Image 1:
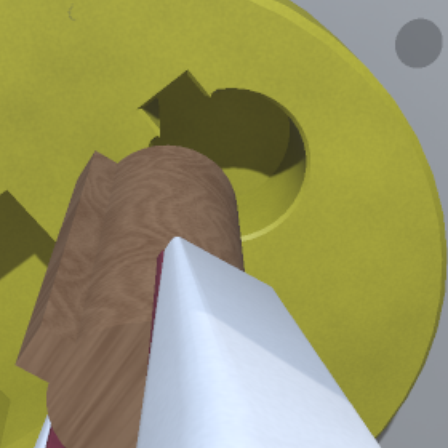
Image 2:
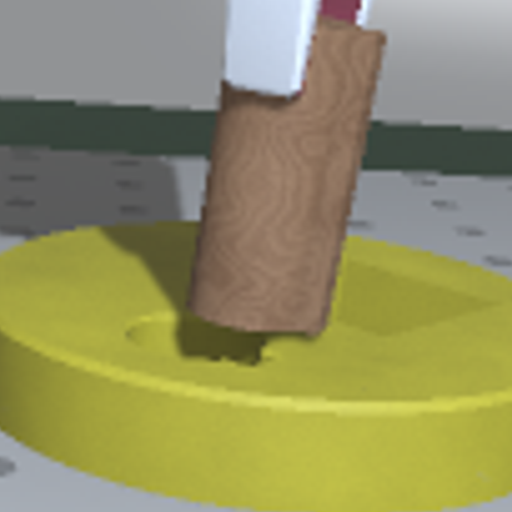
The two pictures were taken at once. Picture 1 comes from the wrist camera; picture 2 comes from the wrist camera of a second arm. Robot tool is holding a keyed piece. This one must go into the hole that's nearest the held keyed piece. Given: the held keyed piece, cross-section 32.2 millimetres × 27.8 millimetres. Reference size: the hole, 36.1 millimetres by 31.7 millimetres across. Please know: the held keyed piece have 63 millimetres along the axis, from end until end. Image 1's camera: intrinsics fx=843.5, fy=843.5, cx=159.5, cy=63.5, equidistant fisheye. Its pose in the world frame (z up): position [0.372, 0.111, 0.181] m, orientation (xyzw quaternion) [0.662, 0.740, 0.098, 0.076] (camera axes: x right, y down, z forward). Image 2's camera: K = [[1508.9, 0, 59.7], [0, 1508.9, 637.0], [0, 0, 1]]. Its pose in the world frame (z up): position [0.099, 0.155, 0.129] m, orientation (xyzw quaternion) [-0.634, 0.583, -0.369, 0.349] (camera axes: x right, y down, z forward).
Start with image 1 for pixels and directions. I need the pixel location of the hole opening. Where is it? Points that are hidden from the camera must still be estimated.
[228, 168]

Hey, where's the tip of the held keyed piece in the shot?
[166, 211]

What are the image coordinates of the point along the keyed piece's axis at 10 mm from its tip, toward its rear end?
[165, 233]

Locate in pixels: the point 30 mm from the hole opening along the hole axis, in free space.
[245, 234]

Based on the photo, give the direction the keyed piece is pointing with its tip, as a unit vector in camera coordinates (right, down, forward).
[0.04, -0.25, 0.97]

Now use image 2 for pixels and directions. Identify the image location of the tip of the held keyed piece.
[246, 312]

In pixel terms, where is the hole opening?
[196, 335]

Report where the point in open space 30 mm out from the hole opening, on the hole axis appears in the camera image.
[211, 201]

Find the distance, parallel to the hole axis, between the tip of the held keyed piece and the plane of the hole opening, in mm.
3.5 mm

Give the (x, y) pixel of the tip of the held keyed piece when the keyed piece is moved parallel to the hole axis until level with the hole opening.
[244, 327]

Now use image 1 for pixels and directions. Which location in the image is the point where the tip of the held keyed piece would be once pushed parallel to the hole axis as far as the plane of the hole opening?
[166, 203]

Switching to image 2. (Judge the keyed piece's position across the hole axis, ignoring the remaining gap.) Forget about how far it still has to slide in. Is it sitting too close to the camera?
No

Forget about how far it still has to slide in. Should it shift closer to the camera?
Yes

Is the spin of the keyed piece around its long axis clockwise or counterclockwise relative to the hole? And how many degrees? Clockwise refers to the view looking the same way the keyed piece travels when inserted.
20° counterclockwise

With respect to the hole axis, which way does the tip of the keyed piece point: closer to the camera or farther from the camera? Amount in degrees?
1° closer

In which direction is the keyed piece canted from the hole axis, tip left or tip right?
Left

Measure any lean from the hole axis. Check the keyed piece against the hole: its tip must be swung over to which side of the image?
Right

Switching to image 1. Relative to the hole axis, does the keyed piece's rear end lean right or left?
Left

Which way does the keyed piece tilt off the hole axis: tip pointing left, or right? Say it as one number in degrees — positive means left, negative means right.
-3
